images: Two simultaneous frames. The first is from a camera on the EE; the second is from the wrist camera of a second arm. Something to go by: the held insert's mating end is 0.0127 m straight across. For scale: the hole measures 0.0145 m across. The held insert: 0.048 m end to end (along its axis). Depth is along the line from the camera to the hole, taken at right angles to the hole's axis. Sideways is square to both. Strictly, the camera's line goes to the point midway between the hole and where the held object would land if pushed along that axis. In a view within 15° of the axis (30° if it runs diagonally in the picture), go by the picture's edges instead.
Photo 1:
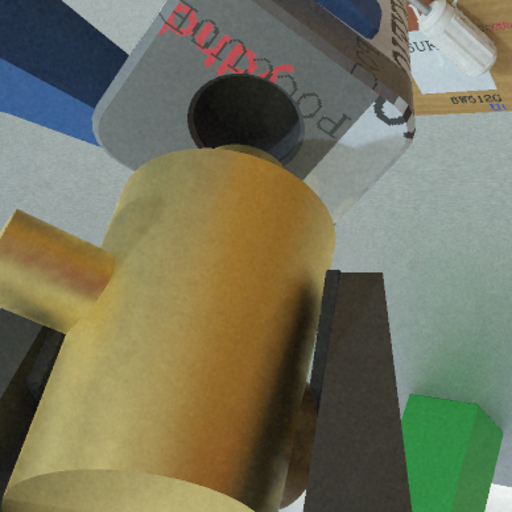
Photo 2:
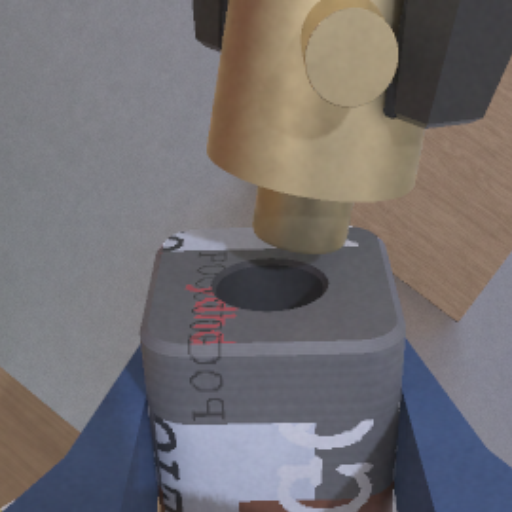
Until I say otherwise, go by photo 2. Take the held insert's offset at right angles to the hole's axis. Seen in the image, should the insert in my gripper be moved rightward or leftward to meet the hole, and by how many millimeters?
Leftward, 4.0 mm

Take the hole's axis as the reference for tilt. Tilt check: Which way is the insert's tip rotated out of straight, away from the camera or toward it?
The tip is rotated 2.8° toward the camera.

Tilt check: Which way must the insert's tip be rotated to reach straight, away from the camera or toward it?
The tip must be rotated 2.8° away from the camera.

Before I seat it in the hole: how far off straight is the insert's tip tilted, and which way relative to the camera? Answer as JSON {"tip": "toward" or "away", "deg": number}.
{"tip": "toward", "deg": 2.8}

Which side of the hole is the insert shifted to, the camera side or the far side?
The far side, 3.2 mm.

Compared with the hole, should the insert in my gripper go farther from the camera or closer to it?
It should go closer to the camera.

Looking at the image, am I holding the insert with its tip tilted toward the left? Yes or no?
Yes

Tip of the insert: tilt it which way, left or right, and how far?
9.6° to the right

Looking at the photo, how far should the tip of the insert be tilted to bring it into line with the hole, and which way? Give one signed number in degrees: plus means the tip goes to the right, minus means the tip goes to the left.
9.6°
